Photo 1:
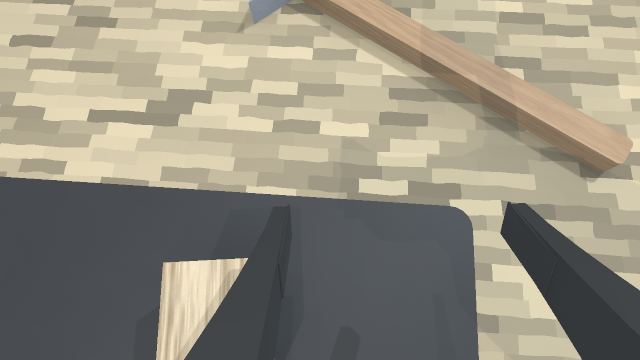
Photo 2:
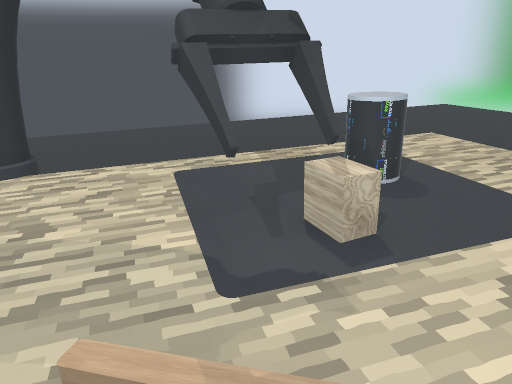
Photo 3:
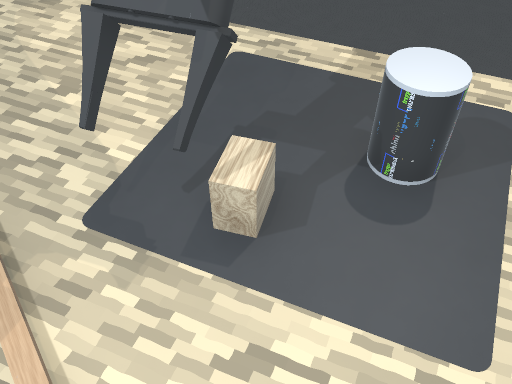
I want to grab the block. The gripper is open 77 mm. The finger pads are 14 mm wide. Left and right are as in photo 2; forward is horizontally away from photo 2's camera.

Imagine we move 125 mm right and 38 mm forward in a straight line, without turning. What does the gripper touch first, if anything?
Nothing
